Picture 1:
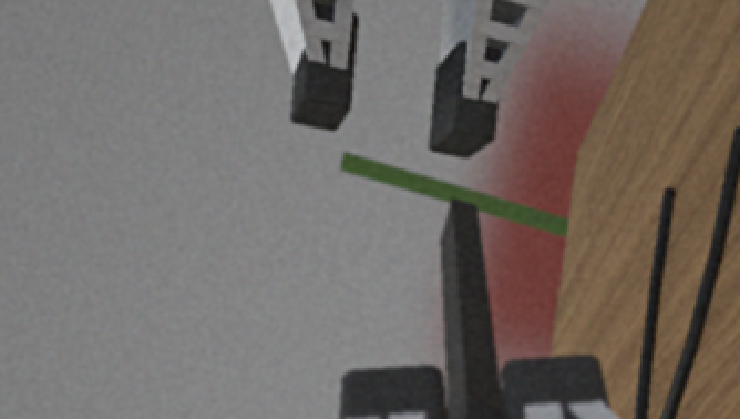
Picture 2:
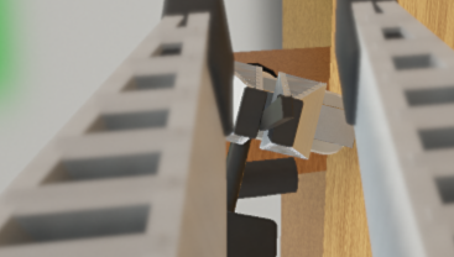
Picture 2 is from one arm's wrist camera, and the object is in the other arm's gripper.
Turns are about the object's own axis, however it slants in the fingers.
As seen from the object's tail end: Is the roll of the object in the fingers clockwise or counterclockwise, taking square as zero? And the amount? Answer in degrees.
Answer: 19° clockwise

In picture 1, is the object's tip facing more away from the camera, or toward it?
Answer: Away
